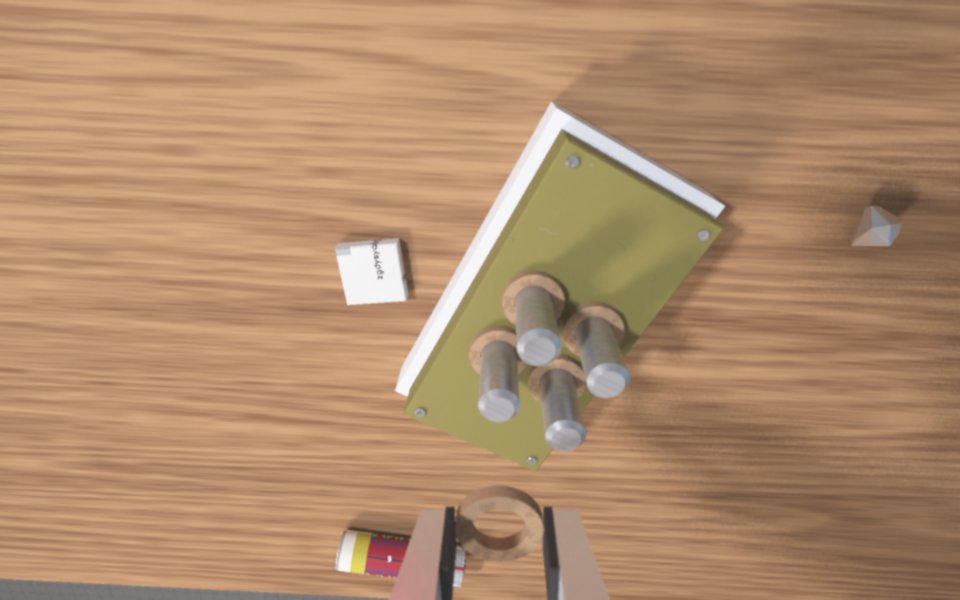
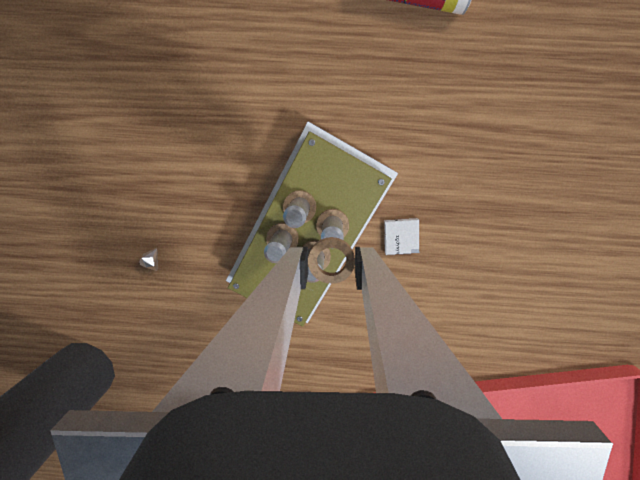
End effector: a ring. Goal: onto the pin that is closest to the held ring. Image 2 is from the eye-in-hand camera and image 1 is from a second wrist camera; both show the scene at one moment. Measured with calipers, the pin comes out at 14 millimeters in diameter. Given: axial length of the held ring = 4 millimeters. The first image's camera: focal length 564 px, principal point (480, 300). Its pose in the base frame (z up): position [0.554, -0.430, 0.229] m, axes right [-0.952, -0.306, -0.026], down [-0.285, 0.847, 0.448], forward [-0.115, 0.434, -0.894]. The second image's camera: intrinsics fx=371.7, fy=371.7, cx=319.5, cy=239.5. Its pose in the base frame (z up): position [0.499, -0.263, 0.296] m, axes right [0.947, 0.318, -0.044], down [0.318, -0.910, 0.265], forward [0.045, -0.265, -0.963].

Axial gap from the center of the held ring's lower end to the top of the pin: 44 mm

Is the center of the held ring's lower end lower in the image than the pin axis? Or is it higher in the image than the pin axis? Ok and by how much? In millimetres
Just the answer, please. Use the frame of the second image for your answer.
Higher, 1 mm
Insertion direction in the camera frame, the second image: [0.04, -0.27, 0.96]
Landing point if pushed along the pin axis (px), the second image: (332, 236)
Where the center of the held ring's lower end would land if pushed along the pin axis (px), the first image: (498, 412)
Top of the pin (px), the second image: (332, 238)
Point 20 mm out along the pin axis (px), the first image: (499, 450)
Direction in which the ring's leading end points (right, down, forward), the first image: [0.03, -0.42, 0.91]
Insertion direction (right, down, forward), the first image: [0.03, -0.45, 0.89]
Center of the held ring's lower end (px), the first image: (499, 517)
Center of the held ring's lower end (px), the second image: (331, 258)

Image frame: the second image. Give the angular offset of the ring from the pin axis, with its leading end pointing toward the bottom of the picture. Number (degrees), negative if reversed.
-2
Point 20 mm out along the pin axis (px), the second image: (331, 247)
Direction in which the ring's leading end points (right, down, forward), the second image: [0.04, -0.29, 0.96]

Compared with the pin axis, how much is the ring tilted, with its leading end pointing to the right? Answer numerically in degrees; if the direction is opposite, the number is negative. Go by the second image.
0

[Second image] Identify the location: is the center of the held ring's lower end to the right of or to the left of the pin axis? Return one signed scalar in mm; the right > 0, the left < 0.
0
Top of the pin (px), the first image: (499, 409)

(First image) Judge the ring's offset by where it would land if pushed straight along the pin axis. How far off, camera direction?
1 mm too far from the camera.

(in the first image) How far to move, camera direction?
1 mm toward the camera.
